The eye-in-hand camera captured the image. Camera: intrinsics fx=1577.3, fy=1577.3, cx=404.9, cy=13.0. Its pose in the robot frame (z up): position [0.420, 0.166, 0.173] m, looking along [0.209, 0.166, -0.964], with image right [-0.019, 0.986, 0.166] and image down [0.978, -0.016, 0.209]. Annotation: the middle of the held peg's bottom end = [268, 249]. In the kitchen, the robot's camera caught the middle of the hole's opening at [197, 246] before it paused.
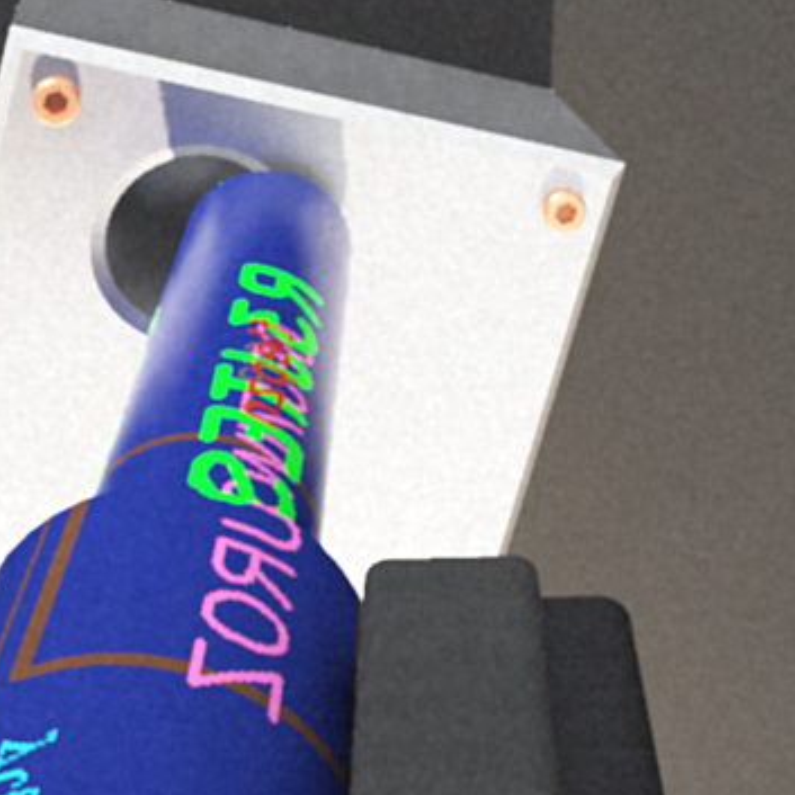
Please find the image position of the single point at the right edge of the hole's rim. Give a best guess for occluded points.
[288, 229]
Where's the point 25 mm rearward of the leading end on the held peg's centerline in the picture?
[238, 382]
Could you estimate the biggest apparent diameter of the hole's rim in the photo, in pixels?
186
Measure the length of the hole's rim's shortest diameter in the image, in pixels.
172
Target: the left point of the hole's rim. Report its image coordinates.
[105, 264]
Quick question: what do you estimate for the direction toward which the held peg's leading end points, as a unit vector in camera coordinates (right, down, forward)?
[0.01, -0.28, 0.96]
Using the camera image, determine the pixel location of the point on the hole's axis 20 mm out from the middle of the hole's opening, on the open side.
[207, 331]
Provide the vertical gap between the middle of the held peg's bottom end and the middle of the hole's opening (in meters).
0.0017
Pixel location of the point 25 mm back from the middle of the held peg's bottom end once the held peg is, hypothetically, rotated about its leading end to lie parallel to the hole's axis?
[294, 361]
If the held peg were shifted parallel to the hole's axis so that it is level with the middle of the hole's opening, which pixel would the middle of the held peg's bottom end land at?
[267, 243]
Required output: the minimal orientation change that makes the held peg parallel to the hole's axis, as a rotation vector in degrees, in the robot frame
[-10, -4, 0]
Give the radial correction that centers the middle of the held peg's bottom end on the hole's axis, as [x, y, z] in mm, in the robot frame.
[0.1, -6.6, 0.0]
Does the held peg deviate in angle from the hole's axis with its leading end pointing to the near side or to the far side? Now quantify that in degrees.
2° to the near side
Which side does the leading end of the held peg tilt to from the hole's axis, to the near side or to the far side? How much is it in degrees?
2° to the near side
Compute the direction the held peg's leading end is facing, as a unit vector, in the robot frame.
[-0.07, 0.18, -0.98]
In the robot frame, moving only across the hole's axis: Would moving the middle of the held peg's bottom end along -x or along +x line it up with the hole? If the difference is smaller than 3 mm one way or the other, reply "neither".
neither
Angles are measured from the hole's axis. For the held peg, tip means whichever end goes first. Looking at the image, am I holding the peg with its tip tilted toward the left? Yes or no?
No
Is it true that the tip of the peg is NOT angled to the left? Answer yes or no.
yes
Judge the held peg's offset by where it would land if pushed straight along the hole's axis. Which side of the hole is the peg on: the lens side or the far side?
the far side
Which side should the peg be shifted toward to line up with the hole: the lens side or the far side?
the lens side
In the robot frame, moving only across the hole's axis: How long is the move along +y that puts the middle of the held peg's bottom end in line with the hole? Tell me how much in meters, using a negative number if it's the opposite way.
-0.0066
